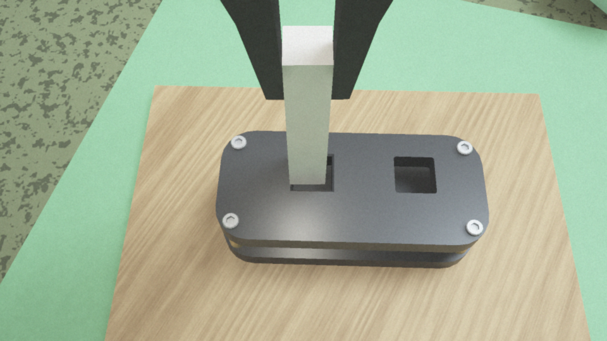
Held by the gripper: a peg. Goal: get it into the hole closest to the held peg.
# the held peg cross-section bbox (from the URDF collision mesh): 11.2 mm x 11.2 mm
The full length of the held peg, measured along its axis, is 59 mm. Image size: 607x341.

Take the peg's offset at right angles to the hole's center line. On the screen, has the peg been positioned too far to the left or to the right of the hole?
It has been positioned too far to the left.
